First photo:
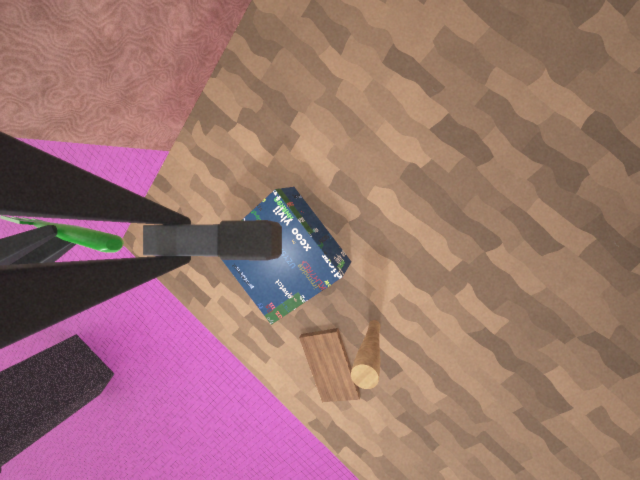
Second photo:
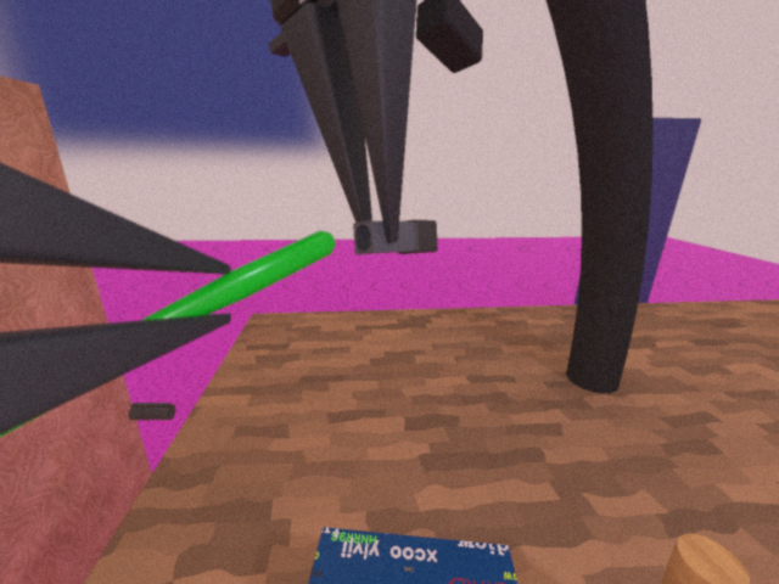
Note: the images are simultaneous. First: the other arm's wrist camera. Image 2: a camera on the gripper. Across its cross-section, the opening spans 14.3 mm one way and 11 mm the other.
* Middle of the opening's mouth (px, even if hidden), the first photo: [156, 240]
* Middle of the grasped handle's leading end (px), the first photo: [114, 244]
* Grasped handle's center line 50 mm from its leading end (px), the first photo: [70, 232]
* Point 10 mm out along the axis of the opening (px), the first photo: [137, 240]
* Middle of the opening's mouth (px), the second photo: [363, 238]
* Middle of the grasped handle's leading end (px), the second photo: [331, 239]
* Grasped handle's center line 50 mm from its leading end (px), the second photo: [234, 286]
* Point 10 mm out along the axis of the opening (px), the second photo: [349, 238]
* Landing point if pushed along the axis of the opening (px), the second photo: [366, 238]
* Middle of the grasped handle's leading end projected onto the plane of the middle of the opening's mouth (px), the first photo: [157, 244]
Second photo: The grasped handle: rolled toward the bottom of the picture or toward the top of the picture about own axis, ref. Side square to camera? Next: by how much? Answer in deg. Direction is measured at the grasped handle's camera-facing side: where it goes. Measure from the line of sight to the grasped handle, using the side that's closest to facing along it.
Down, 9 degrees
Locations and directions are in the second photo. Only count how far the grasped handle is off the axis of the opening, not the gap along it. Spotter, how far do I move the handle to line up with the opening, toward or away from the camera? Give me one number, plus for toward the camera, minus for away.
-2.2 mm
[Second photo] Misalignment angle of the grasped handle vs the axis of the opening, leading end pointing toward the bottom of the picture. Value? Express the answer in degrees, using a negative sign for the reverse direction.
-21
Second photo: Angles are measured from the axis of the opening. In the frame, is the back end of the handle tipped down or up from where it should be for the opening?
down
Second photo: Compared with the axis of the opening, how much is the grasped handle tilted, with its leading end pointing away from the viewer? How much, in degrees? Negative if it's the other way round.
-7
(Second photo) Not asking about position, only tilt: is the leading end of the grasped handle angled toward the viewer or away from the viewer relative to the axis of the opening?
Toward
